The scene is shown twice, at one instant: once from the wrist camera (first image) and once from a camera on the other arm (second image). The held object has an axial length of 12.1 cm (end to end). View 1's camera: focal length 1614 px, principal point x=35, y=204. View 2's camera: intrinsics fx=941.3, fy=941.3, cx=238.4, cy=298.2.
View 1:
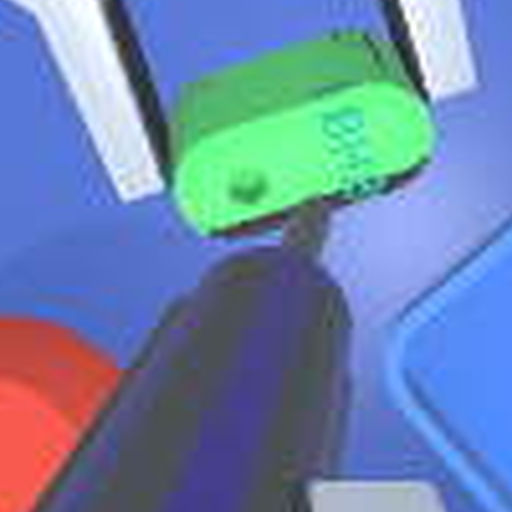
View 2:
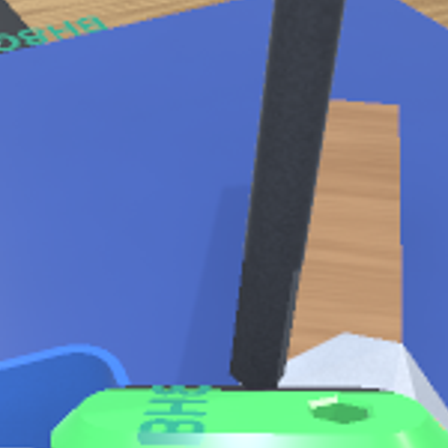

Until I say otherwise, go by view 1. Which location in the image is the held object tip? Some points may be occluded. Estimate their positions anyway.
x=315, y=211

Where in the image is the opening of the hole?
x=248, y=188

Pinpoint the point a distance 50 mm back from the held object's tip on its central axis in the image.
x=268, y=325

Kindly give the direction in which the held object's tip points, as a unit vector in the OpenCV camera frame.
[0.24, -0.17, 0.96]

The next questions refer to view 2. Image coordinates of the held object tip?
x=256, y=376

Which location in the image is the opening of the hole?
x=340, y=409

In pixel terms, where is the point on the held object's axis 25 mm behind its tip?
x=304, y=37

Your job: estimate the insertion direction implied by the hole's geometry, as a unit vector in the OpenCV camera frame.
[-0.01, 0.96, 0.26]

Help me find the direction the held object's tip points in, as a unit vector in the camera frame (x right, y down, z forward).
[-0.10, 0.85, 0.52]

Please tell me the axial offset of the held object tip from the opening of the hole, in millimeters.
0.6 mm

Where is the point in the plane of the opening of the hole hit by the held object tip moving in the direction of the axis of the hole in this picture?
x=256, y=385

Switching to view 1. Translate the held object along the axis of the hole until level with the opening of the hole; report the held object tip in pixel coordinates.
x=314, y=209

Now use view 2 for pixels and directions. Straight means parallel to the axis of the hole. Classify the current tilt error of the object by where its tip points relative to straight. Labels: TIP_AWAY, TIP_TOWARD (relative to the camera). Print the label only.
TIP_AWAY

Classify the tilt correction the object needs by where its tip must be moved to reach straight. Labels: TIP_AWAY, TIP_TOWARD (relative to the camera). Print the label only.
TIP_TOWARD

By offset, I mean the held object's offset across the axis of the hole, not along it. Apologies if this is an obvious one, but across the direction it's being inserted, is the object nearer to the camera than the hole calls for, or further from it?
further

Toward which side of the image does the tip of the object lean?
Left

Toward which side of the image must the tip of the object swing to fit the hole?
Right

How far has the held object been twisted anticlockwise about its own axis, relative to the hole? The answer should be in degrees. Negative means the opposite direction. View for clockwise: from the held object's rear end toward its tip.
-19

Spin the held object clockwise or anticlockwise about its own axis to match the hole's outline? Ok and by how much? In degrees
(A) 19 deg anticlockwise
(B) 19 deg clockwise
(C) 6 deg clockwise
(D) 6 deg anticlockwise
A
